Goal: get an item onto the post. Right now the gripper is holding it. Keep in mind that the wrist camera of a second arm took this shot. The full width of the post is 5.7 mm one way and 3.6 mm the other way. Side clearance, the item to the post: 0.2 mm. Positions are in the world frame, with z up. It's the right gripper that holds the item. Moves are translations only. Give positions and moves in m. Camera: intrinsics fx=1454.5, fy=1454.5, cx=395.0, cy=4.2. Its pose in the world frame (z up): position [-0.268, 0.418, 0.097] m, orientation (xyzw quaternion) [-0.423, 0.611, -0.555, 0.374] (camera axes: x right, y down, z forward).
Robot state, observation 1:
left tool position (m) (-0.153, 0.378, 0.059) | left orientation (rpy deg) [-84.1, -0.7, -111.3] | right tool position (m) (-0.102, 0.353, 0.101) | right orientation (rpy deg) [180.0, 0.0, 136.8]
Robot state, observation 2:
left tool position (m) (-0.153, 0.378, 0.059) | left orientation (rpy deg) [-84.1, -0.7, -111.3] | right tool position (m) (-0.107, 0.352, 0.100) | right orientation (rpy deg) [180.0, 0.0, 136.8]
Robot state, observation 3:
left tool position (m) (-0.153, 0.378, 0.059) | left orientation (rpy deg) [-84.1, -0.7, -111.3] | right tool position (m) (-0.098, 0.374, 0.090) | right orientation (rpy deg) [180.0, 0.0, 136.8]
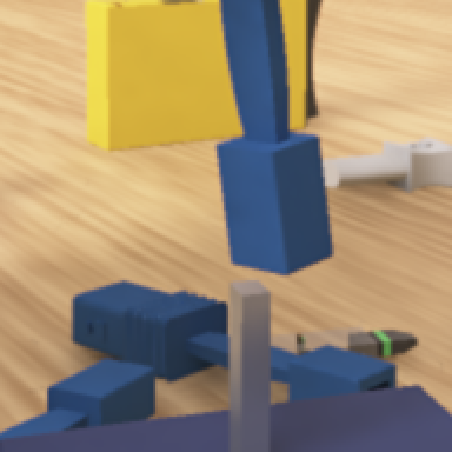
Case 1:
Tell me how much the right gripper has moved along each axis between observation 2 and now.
(0.009, 0.022, -0.010)
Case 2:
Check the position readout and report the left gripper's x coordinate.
-0.153
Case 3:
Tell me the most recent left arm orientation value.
[-84.1, -0.7, -111.3]
